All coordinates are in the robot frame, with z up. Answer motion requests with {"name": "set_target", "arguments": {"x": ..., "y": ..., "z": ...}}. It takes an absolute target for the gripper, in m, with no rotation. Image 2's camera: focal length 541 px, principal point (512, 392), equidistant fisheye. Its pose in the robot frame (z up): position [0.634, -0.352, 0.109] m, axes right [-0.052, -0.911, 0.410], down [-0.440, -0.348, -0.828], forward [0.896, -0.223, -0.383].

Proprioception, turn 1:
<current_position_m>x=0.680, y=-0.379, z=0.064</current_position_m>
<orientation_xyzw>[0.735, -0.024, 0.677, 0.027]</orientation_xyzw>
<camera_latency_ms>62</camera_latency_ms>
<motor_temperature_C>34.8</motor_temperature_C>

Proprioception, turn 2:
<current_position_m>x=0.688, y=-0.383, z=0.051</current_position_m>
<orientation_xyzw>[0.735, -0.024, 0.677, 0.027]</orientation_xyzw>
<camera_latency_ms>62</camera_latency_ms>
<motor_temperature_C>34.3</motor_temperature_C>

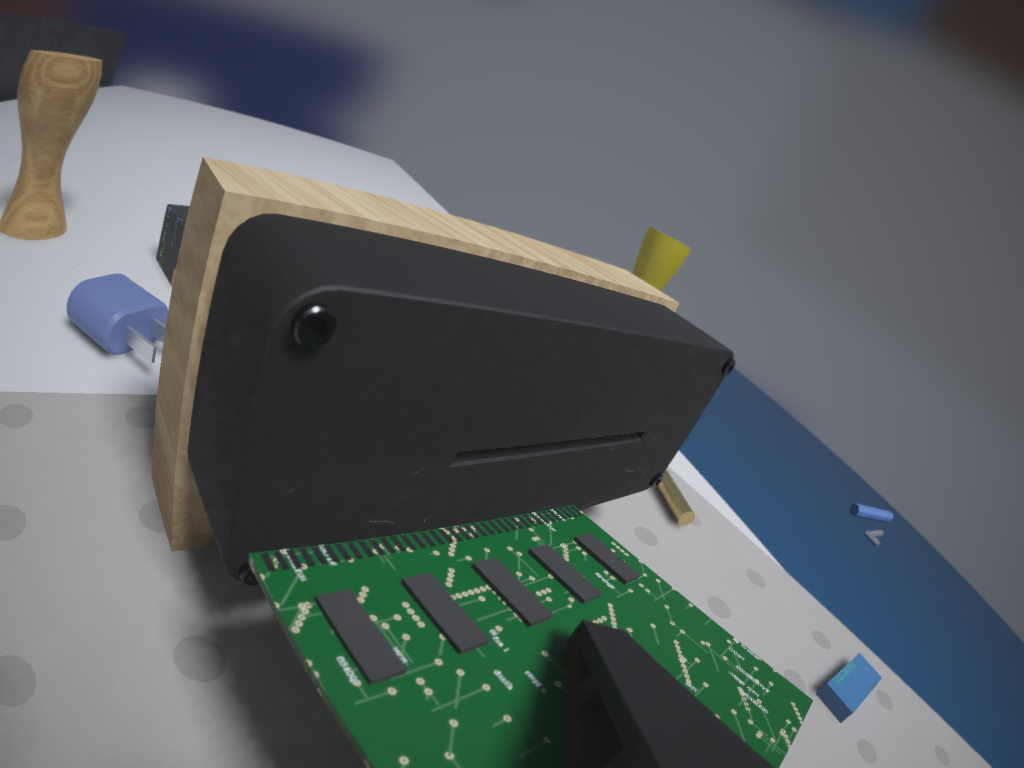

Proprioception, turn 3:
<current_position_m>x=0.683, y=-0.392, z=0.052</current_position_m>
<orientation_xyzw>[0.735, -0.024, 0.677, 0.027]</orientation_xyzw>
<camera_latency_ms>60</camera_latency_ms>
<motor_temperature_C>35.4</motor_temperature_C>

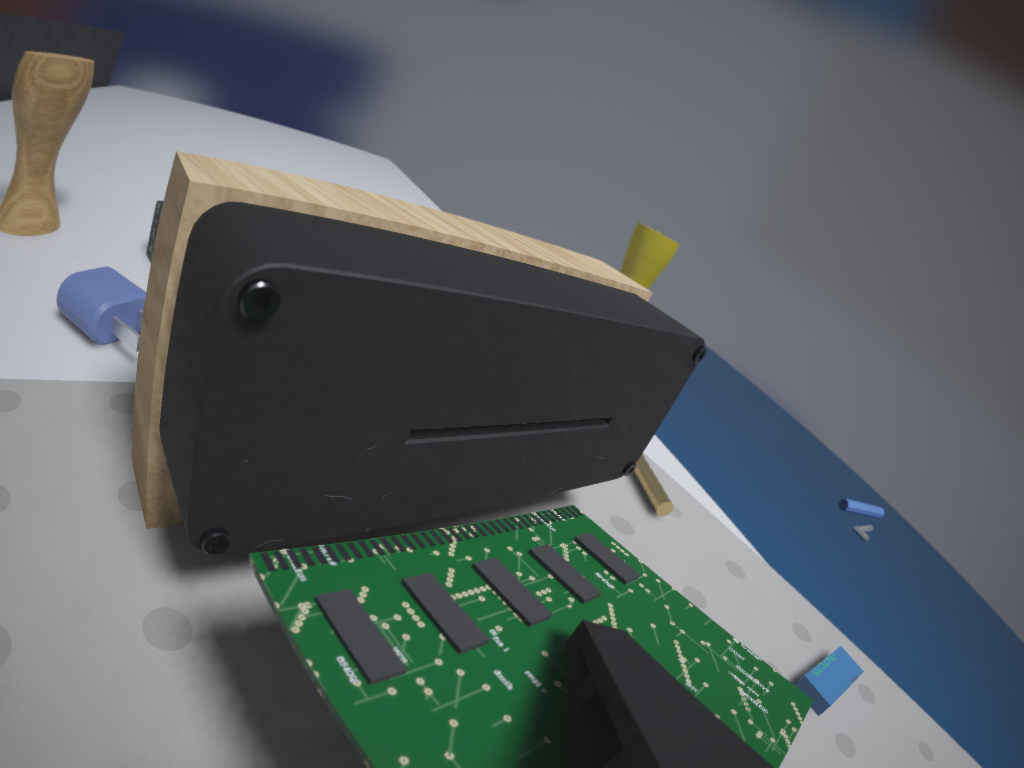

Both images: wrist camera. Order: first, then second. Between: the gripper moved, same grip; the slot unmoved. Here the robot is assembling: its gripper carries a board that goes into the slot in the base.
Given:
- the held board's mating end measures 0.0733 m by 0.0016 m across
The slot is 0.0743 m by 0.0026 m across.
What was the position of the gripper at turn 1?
x=0.680, y=-0.379, z=0.064
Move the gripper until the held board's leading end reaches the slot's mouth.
{"name": "set_target", "arguments": {"x": 0.727, "y": -0.411, "z": 0.054}}
